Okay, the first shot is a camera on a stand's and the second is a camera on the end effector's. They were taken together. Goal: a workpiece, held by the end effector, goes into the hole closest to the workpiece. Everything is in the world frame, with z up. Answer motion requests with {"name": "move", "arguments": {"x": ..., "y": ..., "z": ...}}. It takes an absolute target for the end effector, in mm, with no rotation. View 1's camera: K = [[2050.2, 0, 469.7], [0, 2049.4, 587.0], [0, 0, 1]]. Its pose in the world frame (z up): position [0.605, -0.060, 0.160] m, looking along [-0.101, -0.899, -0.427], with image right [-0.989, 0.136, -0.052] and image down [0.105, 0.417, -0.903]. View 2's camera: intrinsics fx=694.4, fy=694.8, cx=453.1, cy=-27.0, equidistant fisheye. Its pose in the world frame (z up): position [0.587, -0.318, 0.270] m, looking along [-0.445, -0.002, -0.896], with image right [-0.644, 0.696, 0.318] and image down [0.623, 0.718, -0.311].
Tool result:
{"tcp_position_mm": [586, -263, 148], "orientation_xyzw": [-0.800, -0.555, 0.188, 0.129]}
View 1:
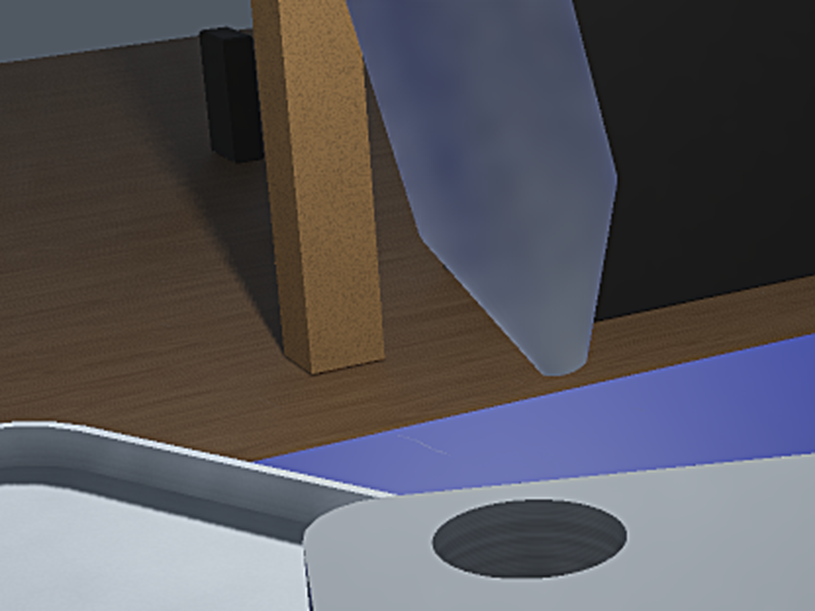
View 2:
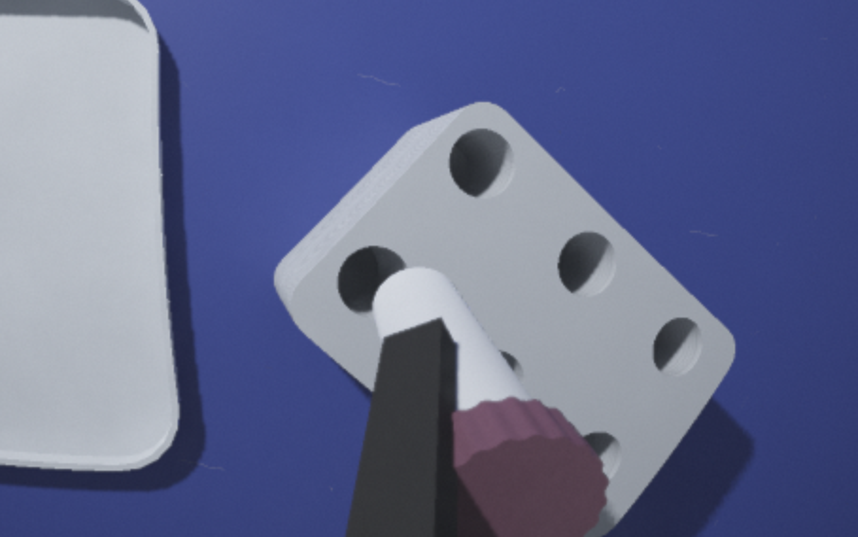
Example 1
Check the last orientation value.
[-0.800, -0.555, 0.188, 0.129]
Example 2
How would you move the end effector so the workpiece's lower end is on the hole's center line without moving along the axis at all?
{"name": "move", "arguments": {"x": 590, "y": -264, "z": 148}}
